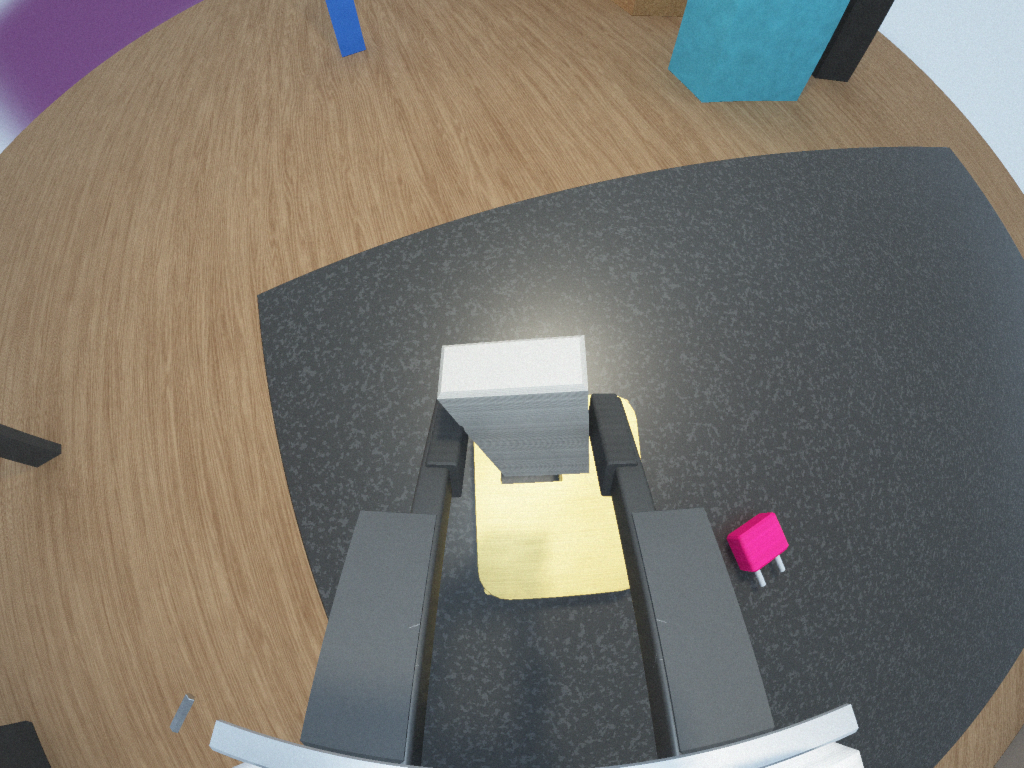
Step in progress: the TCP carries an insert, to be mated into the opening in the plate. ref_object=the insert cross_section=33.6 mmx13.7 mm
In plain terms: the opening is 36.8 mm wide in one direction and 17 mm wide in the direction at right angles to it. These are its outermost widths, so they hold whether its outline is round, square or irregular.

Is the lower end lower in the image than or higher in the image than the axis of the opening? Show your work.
Lower end at [546, 459], opening at [531, 468]
Gap along the axis ≈ 87.3 mm
Pushed straight in, it lands at [535, 479]
Its miss has a component of 10.7 px down in the image
Scale that way ≈ 1.65 px/mm
Offset = 10.7 / 1.65 = 6.5 mm
Final answer: lower
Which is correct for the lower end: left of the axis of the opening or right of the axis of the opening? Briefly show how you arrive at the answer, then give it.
Lower end at [546, 459], opening at [531, 468]
Gap along the axis ≈ 87.3 mm
Pushed straight in, it lands at [535, 479]
Its miss has a component of 4.0 px right
Scale that way ≈ 1.67 px/mm
Offset = 4.0 / 1.67 = 2.4 mm
Final answer: right
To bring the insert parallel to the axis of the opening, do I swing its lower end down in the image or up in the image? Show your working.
Lower end at [546, 459]
50 mm back along its center line: [530, 417]
If it were straight, that would be at [560, 434]
The difference has a component of 18.1 px up in the image
At about 3.35 px/mm, that's 18.1 / 3.35 = 5.4 mm
Its top leans asin(5.4 / 50) = 6° that way, so its lower end points down in the image
Final answer: up
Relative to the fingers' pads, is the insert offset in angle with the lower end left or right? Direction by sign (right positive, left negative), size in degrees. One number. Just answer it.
9
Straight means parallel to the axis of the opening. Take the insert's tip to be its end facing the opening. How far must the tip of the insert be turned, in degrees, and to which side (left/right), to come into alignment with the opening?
10 degrees, left
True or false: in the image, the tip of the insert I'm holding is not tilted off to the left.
True
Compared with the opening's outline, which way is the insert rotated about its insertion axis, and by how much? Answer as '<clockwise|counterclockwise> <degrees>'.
clockwise 3
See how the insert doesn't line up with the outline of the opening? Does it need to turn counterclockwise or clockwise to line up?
counterclockwise
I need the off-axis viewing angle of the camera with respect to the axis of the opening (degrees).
7 degrees
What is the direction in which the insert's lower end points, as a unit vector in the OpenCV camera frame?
[0.16, 0.41, 0.90]
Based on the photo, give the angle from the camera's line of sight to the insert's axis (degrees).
15 degrees
